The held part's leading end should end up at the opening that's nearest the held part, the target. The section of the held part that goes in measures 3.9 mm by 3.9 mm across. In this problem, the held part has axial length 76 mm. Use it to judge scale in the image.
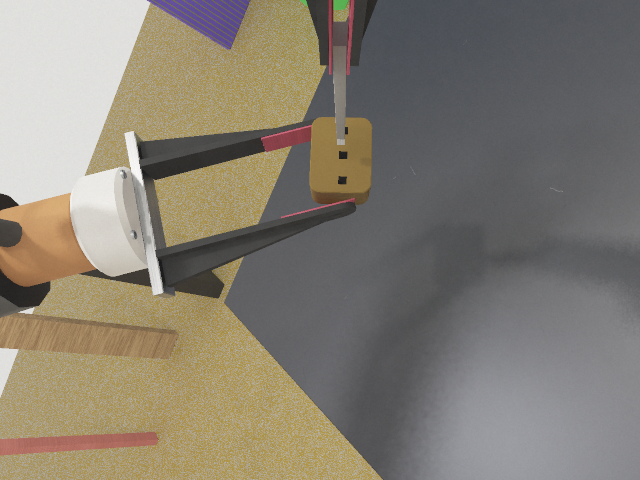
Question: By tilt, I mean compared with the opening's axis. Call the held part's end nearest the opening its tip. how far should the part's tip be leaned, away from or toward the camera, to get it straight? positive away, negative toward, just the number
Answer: +4°
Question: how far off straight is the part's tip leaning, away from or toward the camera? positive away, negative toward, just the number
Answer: -4°
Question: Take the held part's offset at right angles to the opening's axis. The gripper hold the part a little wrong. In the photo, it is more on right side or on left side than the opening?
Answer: Left side
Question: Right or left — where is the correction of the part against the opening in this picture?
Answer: Right
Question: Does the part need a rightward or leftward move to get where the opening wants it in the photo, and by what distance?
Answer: Rightward, 1.3 mm
